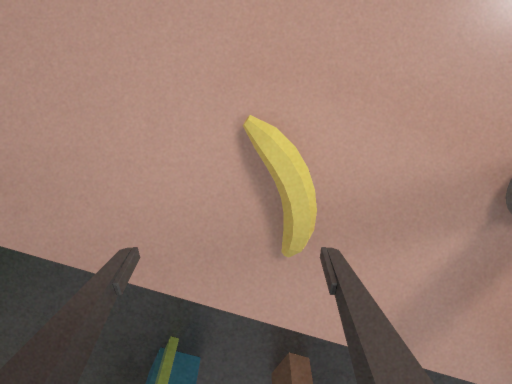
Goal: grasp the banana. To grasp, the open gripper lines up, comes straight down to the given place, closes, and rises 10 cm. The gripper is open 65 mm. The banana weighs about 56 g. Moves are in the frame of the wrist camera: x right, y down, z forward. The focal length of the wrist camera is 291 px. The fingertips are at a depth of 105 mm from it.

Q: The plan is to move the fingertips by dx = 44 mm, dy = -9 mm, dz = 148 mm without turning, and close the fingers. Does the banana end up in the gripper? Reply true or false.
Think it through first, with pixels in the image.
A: Open fingertips: (258, 206) and (333, 206)
Their height above the table: 9 mm
Way in: clear.
The fingers overlap it by 15 mm from their tips.
Width at the pads: 29 mm
Once gripped, the pads press on it about 10° from head-on.
Weight: about 56 g
Center of mass: (290, 194), 17 mm horizontally from the middle of where it's gripped
The pads can hold that.
Answer: true
